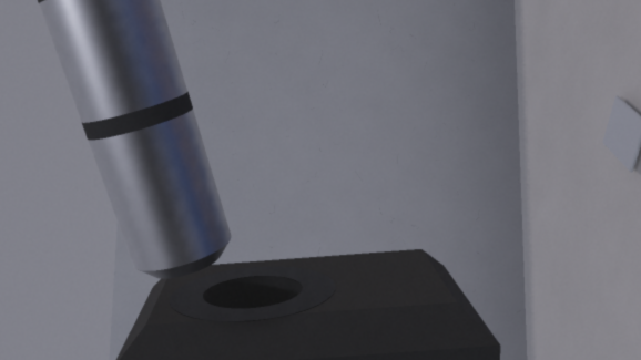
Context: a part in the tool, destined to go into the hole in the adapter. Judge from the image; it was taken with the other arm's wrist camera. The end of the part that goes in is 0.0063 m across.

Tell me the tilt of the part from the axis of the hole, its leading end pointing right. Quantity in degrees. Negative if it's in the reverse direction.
+11

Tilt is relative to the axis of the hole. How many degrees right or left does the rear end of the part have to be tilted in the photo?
11° right.

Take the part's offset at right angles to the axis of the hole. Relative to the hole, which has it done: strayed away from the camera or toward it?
toward

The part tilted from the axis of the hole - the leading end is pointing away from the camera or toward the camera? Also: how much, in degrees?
away, 2 degrees

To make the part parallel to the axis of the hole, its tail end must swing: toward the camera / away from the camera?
away
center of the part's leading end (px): [186, 263]
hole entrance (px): [252, 291]
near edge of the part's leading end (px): [186, 274]
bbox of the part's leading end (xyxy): [152, 249, 220, 278]
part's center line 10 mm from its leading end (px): [134, 106]
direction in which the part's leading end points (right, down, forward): [0.25, 0.90, 0.37]
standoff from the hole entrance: 3 mm
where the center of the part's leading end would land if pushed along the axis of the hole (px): [192, 306]
